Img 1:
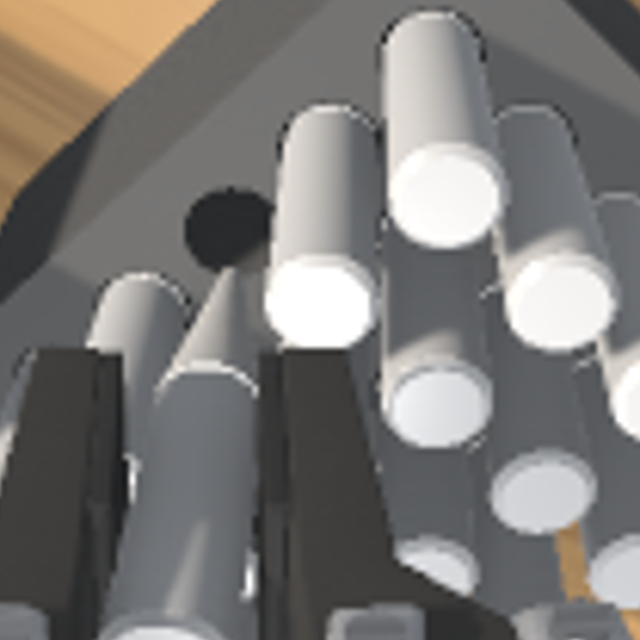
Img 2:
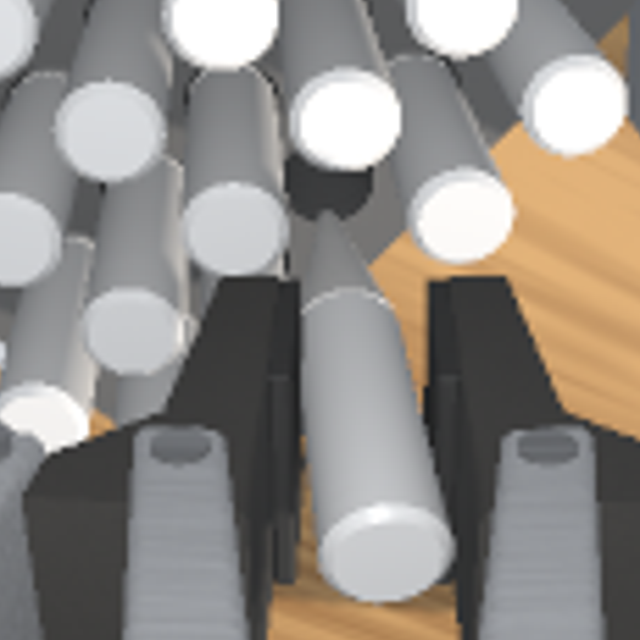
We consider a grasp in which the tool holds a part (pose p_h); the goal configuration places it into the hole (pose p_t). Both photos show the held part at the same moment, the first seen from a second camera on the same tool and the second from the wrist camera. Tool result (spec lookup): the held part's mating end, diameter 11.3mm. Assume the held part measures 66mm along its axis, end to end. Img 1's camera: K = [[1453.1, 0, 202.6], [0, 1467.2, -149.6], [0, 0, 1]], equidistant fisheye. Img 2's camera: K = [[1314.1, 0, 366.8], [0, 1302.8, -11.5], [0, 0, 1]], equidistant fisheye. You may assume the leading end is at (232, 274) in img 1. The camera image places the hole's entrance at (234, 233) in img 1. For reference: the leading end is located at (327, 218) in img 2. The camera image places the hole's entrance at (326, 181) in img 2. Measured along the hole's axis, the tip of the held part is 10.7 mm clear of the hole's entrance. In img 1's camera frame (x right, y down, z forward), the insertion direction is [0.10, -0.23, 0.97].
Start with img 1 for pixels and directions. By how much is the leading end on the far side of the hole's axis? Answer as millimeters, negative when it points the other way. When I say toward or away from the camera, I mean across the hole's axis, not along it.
-0.3
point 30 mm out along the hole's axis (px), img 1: (211, 364)
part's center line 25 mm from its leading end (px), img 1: (212, 393)
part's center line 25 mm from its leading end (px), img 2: (344, 319)
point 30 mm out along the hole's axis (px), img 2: (346, 291)
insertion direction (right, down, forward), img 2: [-0.10, -0.29, 0.95]
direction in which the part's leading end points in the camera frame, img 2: [-0.10, -0.29, 0.95]
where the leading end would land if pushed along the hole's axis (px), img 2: (321, 182)
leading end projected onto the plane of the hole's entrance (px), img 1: (239, 232)
